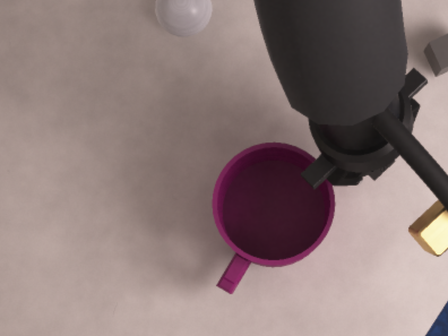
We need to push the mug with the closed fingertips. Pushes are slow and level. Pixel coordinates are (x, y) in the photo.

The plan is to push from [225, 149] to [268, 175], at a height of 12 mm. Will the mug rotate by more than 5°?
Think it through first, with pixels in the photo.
In the photo, it goes mostly right.
The center of mass is at [269, 215].
The push's line passes above the center of mass.
Pushing right, above the center of mass, turns it clockwise.
Answer: Yes
